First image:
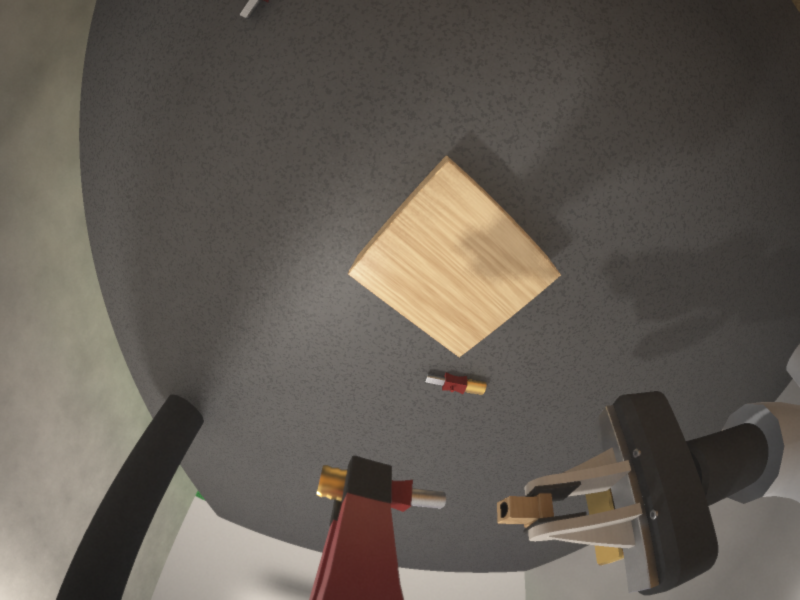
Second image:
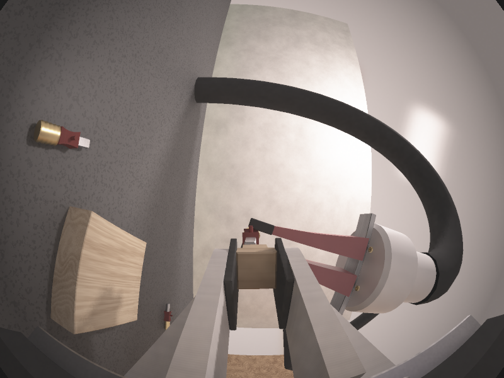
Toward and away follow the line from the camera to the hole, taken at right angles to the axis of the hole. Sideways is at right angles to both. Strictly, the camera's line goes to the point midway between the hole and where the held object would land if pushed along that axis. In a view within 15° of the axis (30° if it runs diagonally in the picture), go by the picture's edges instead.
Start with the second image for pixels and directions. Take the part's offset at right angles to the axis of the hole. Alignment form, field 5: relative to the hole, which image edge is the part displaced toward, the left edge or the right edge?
Left edge

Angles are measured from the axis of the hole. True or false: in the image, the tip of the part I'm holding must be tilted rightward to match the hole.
True

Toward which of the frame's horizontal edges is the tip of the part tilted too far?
Toward the bottom edge

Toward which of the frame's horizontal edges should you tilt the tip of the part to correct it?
Toward the top edge
